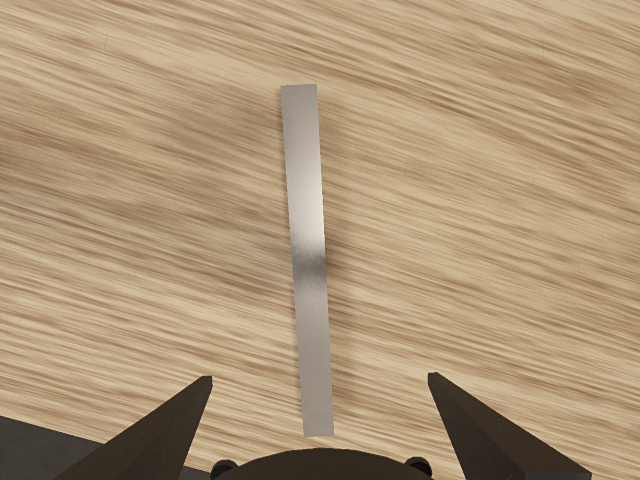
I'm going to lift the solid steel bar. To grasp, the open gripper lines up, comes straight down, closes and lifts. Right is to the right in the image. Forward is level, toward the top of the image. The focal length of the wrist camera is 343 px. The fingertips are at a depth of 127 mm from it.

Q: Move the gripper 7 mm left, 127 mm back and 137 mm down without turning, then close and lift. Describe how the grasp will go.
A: It swings in the fingers, since they grip too far from its center of mass.

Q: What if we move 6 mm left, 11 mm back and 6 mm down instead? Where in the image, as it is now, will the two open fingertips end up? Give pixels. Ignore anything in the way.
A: (203, 398) and (405, 395)

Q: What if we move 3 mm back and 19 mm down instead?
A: (226, 363) and (413, 360)

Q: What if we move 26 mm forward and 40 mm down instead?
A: (235, 282) and (403, 280)

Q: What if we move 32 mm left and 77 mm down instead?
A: (196, 307) and (332, 305)
